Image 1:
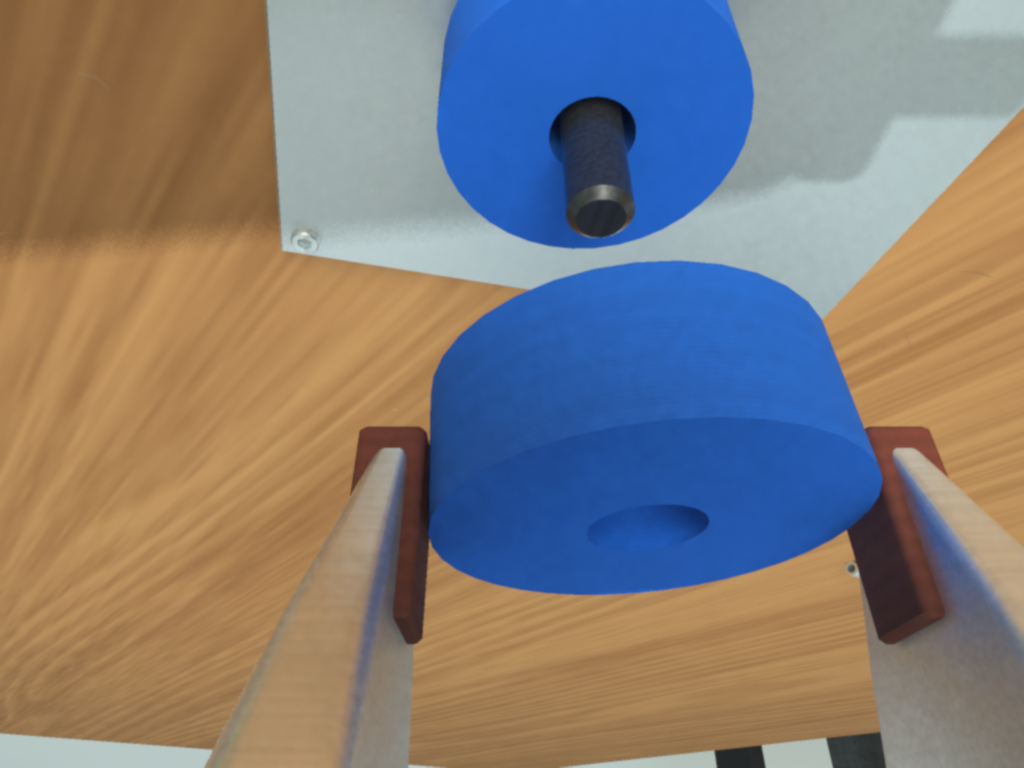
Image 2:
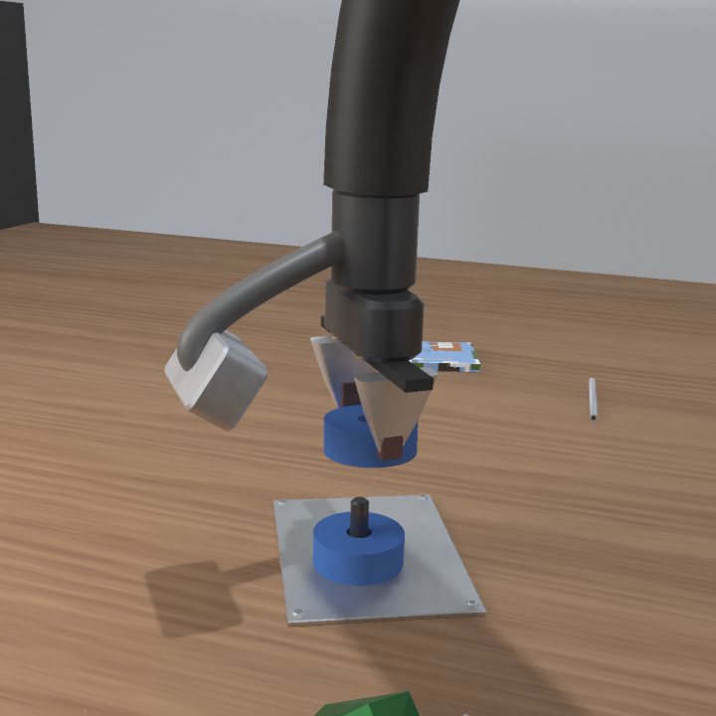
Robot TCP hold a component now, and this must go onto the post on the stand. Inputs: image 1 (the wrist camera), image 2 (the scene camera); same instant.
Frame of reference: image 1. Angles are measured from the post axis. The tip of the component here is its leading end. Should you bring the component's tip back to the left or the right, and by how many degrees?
The right, 2.8°
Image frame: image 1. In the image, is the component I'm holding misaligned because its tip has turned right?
No
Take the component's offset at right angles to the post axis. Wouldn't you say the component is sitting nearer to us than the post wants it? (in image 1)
No
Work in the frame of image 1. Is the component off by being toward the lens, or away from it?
Away from the lens, 5.5 mm.
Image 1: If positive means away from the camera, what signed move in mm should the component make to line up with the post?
-5.5 mm
